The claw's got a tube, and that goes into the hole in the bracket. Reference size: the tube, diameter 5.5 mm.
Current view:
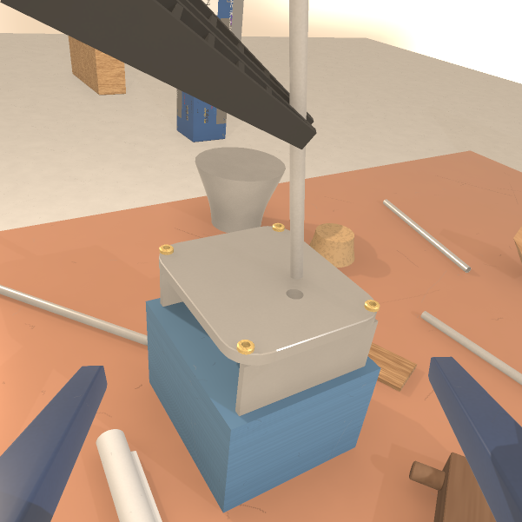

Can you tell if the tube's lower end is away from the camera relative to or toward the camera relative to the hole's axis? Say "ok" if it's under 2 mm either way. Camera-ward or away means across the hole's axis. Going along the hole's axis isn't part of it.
away

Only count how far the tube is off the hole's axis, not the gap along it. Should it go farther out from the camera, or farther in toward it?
Farther in toward the camera, 12 mm.

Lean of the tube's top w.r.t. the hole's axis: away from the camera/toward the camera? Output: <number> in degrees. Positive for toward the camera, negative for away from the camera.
+9

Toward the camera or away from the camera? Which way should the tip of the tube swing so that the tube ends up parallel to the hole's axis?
toward
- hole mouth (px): (294, 294)
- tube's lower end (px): (296, 274)
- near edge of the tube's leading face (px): (295, 279)
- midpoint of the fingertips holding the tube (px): (307, 133)
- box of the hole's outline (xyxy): [286, 289, 303, 299]
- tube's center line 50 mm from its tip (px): (297, 167)
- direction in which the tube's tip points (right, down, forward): [0.03, 0.73, 0.69]
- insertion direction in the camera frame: [-0.11, 0.81, 0.58]
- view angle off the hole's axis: 55 degrees
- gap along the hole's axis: 0.2 cm
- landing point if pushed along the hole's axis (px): (295, 278)
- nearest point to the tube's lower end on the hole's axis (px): (295, 290)
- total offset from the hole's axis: 1.2 cm
